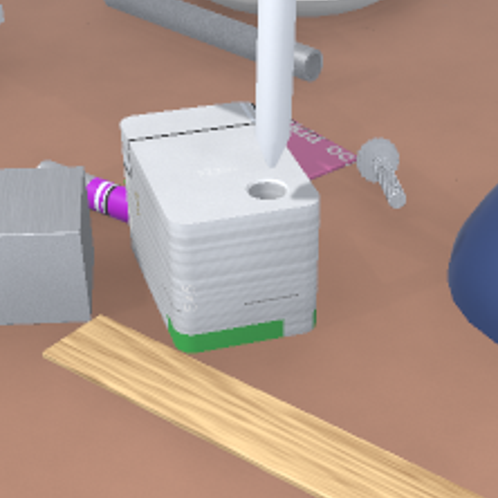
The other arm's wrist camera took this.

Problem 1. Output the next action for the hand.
Swing the held test tube's back end 5° closer to the camera, pivoting on its lower end. Move the held test tube 1.1 mm left and 7.8 mm farther from the camera. Then push it straight in.

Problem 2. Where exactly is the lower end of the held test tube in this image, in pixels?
[271, 165]

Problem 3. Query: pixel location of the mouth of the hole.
[267, 189]

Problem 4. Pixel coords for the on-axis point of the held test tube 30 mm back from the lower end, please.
[275, 45]

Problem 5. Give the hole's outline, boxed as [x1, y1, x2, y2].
[248, 179, 286, 198]

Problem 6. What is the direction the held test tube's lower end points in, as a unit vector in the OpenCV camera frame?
[-0.04, 0.76, 0.65]

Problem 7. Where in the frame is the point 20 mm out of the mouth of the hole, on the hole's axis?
[267, 117]

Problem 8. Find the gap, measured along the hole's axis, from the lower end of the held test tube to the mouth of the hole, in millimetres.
10.7 mm

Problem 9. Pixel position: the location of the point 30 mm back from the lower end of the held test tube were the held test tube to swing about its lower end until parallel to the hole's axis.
[271, 49]

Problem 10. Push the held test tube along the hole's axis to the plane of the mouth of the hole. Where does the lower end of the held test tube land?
[271, 203]

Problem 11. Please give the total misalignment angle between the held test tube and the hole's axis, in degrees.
5°
